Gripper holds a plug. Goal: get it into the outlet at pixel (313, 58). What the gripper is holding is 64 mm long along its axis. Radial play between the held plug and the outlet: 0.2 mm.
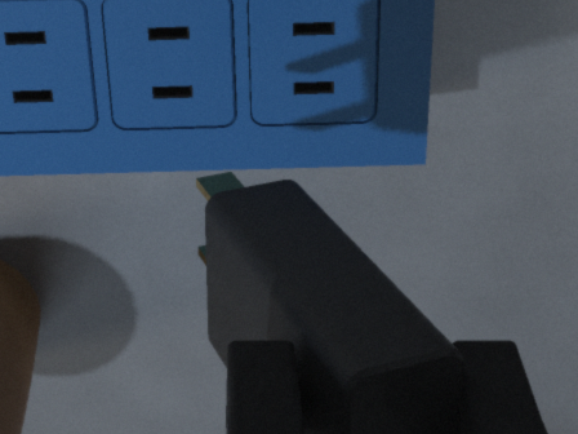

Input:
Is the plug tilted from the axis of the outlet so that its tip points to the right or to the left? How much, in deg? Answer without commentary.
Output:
21° left
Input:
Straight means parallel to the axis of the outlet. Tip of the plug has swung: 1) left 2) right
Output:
1
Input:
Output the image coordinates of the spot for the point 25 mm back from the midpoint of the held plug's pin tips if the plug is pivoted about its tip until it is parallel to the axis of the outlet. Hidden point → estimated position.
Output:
(214, 321)
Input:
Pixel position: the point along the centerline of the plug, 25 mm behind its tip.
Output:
(273, 288)
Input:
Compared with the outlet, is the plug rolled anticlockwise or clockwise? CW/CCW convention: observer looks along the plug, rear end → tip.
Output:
Clockwise
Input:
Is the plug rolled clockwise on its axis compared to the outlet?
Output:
Yes
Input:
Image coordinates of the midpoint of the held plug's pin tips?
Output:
(213, 212)
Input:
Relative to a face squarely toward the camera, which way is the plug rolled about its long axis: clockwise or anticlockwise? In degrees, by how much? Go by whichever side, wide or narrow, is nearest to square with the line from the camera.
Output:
32° clockwise
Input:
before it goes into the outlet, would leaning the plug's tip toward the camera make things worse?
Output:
no
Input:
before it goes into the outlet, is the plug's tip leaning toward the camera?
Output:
no
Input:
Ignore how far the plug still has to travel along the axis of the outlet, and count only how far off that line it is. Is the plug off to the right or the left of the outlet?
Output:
It's off to the left.
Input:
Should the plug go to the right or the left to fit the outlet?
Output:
It should go to the right.
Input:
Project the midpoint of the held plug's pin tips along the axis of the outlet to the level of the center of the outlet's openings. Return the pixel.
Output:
(213, 118)
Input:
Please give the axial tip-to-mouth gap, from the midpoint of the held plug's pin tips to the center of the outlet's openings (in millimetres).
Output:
27.2
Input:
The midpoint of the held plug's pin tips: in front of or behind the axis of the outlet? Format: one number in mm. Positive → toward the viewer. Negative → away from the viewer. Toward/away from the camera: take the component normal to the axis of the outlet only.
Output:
-11.8
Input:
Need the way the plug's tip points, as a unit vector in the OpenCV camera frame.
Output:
[-0.33, -0.27, 0.91]
